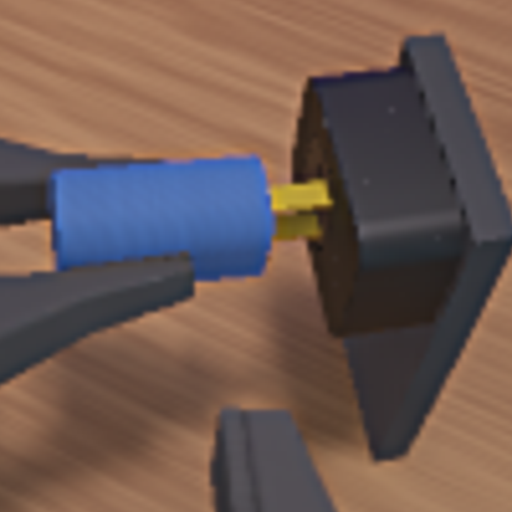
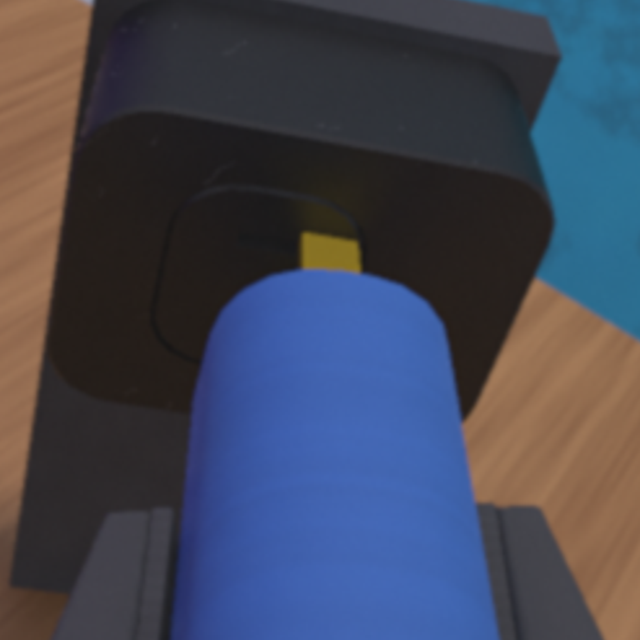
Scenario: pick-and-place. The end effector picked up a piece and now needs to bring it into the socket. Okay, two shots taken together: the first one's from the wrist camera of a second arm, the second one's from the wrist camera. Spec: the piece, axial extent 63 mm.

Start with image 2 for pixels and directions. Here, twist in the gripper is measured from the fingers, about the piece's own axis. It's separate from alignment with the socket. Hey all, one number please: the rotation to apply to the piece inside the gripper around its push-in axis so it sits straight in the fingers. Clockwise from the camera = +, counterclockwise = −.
-14°
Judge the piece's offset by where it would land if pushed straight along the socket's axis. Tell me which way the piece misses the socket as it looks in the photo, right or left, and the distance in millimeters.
Right, 7 millimeters
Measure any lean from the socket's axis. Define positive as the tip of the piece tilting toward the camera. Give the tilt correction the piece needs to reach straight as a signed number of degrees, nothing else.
2
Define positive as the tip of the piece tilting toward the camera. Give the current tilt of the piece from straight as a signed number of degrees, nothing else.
-2
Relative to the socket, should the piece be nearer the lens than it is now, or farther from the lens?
Farther
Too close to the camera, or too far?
Too close.
